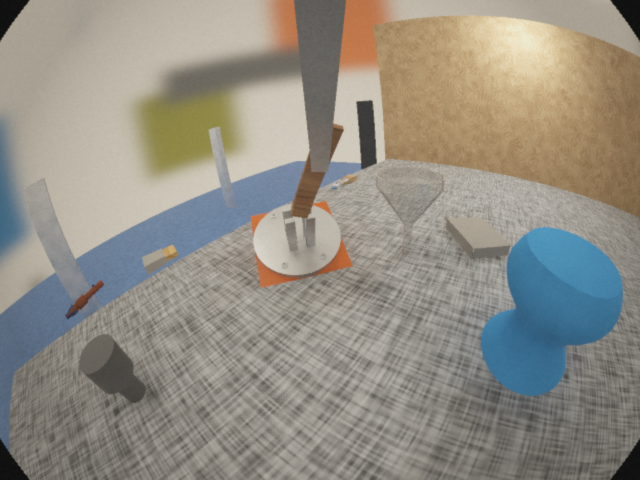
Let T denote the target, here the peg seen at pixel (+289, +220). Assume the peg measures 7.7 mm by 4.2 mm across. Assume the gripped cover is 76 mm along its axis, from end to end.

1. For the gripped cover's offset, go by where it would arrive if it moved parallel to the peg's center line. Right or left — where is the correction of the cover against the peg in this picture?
Left
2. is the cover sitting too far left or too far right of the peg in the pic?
too far right
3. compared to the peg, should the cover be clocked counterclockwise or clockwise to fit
counterclockwise
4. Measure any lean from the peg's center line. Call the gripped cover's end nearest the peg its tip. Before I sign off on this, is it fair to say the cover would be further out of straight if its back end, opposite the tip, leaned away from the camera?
No
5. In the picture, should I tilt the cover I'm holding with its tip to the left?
No
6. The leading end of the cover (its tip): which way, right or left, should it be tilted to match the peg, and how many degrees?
Right, 15°
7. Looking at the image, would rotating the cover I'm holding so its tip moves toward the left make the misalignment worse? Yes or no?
Yes
